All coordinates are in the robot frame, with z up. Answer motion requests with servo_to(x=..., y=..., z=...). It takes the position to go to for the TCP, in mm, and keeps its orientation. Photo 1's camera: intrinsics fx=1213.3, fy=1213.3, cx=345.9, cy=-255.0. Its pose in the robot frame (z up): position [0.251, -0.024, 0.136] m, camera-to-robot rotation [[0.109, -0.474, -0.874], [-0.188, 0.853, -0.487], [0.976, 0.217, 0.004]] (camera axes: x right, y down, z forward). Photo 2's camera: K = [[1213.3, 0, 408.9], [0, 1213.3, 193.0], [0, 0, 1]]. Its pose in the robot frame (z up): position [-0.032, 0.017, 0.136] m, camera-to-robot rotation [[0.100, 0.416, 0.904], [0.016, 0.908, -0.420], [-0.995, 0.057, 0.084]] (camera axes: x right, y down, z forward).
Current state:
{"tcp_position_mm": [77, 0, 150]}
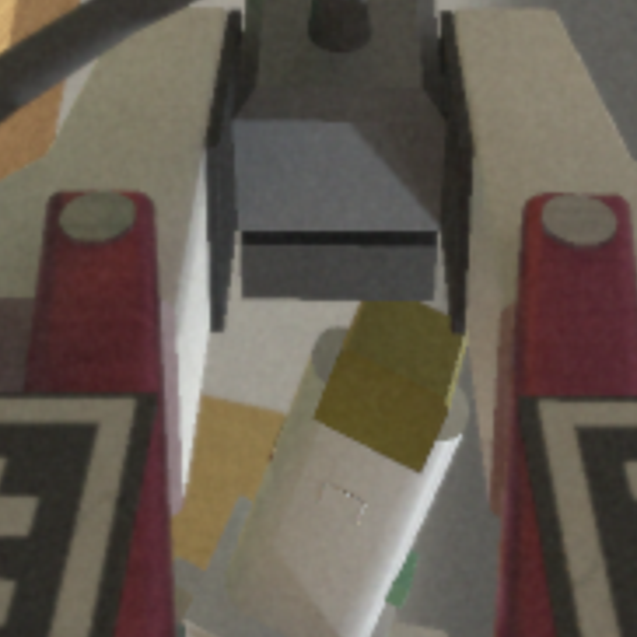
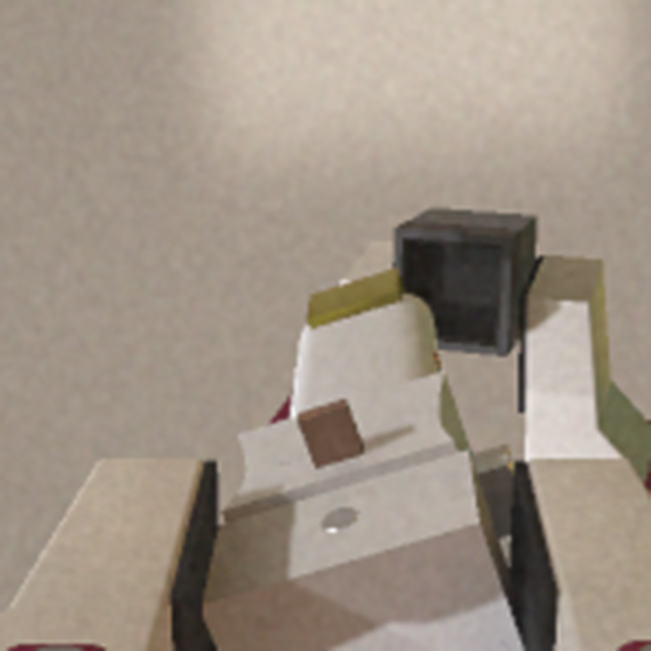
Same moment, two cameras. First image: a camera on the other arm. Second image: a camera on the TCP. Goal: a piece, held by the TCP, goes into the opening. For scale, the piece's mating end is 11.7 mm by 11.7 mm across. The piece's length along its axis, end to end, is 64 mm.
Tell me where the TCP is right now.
[77, 0, 150]

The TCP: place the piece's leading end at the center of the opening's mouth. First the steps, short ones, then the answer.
Now at [77, 0, 150]
Move by [13, -8, -10]
x: 77 + 13 = 90
y: 0 - 8 = -8
z: 150 - 10 = 140
Final answer: servo_to(x=90, y=-8, z=140)
